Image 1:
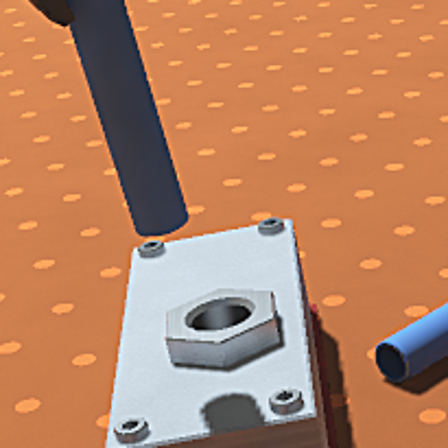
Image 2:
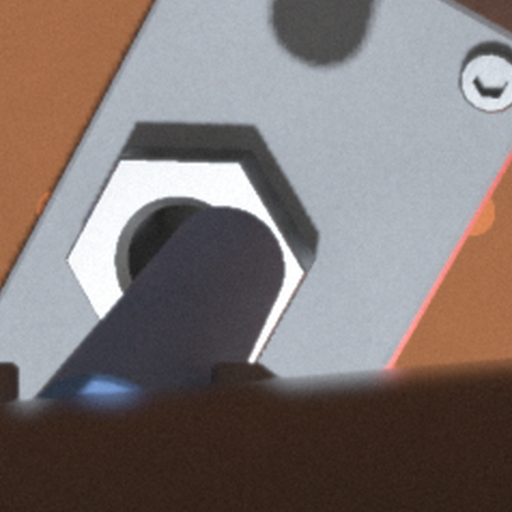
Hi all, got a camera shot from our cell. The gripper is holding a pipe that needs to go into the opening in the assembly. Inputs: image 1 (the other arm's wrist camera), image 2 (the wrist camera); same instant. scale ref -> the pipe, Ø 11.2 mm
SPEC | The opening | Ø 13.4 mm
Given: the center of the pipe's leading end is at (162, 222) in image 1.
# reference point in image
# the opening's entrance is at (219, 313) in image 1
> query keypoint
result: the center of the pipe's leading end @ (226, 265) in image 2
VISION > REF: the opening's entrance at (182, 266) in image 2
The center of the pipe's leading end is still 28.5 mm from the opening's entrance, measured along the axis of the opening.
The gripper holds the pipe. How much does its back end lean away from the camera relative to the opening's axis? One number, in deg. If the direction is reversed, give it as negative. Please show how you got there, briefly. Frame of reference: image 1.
If it were straight, the pipe would be seen about 69° from end-on
It's seen about 64° from end-on
Its back end leans 69 - 64 = 5° towards the camera, so its tip points away from the camera
So: -5
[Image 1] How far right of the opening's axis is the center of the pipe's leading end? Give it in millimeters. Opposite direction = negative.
-7.2
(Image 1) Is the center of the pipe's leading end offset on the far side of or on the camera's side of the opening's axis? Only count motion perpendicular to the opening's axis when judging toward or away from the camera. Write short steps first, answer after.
Image 1: tip at (162, 222), opening at (219, 313)
Image 2: tip at (226, 265), opening at (182, 266)
Let g be the gap along the axis, d the offset away from image 1's camera, and s the offset to the right in image 1
s ≈ -7.2 mm
In image 1 it looks 20.5 mm out along the axis: 0.9 g + 0.43 d + 0.01 s = 20.5
In image 2 it looks -2.9 mm out along the axis: 0.35 g + 0.89 d + 0.3 s = -2.9
Solving: g = 28.6 mm, d = -12.1 mm
So: camera's side
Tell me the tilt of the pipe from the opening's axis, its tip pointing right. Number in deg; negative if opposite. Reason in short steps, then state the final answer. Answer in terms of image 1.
Tip at (162, 222)
30 mm back along its center line: (119, 87)
If it were straight, that would be at (127, 81)
The difference has a component of 8.3 px left
At about 5.24 px/mm, that's 8.3 / 5.24 = 1.6 mm
Its back end leans asin(1.6 / 30) = 3° that way, so its tip points right
So: +3
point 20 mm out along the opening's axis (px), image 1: (200, 231)
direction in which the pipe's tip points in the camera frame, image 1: [0.22, 0.83, 0.52]
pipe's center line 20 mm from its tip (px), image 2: (193, 317)
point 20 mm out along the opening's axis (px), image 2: (134, 319)
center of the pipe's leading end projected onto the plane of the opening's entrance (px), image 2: (282, 197)
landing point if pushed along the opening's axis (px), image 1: (192, 345)
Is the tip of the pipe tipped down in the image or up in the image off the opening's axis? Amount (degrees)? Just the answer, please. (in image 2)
3° down
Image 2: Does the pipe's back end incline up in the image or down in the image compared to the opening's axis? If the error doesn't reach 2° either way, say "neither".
up
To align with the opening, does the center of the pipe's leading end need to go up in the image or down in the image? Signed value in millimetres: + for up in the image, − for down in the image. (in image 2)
-8.5
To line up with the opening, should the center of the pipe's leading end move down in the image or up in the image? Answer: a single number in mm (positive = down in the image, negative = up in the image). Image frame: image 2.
+8.5
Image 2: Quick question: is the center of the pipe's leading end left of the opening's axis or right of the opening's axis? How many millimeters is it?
11.2 mm right
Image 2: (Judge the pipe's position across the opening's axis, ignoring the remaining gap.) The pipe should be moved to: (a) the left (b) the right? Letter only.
a
